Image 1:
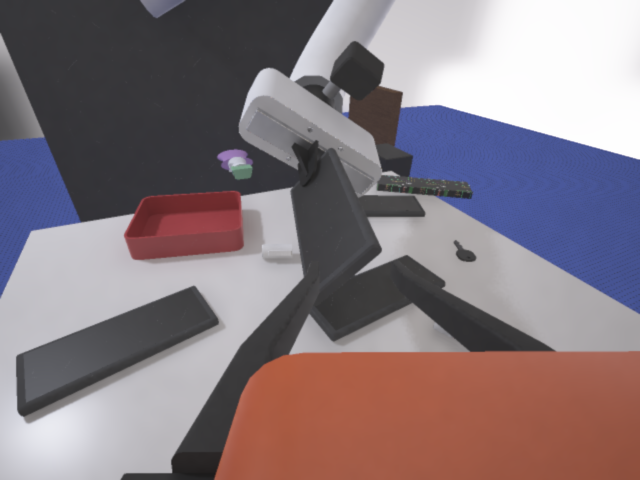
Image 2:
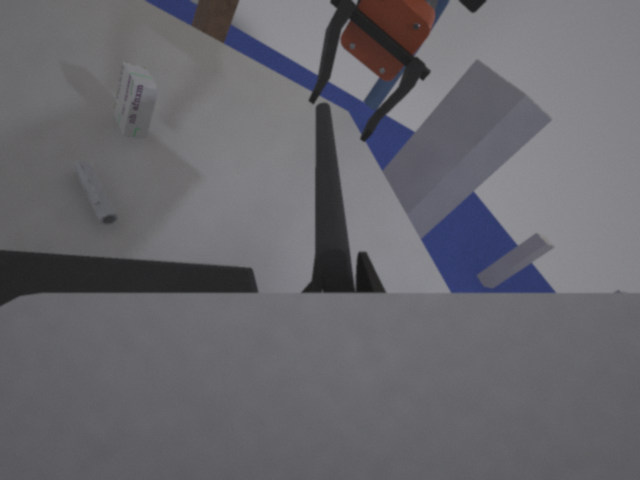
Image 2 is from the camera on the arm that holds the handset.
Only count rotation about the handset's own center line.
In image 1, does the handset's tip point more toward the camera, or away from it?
Toward
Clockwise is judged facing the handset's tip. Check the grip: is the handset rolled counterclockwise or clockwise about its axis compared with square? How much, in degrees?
9 degrees clockwise
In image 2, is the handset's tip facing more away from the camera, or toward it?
Away
